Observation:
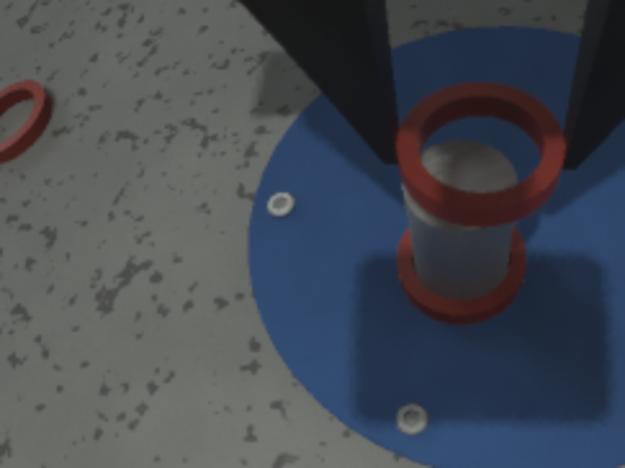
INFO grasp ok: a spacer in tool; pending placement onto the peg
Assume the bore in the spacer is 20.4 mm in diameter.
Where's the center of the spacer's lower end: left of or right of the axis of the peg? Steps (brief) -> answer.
Bottom at (480, 161), peg at (460, 183)
Gap along the axis ≈ 3.7 mm
Pushed straight on, it lands at (480, 173)
Its miss has a component of 19.5 px right
Scale that way ≈ 5.85 px/mm
Offset = 19.5 / 5.85 = 3.3 mm
Answer: Right
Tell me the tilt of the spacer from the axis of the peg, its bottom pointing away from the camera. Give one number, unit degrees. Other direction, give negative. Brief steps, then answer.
Bottom at (480, 161)
10 mm back along its center line: (481, 127)
If it were straight, that would be at (481, 127)
The difference has a component of 0.0 px toward the camera
At about 4.78 px/mm, that's 0.0 / 4.78 = 0.0 mm
Its rear end leans asin(0.0 / 10) = 0° that way
Answer: 0
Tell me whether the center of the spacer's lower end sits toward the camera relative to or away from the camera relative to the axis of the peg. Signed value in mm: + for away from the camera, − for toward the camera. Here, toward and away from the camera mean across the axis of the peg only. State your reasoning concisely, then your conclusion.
Bottom at (480, 161), peg at (460, 183)
Gap along the axis ≈ 3.7 mm
Pushed straight on, it lands at (480, 173)
Its miss has a component of 10.8 px away from the camera
Scale that way ≈ 4.62 px/mm
Offset = 10.8 / 4.62 = 2.3 mm
Answer: 2.3
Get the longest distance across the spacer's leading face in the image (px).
161
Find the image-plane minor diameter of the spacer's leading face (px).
125
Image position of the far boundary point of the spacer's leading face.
(480, 102)
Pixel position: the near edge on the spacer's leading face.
(480, 227)
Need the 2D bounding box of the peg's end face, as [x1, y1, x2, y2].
[403, 140, 517, 231]
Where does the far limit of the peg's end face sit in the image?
(461, 140)
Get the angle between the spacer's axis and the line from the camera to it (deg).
35
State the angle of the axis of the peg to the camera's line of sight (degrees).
33
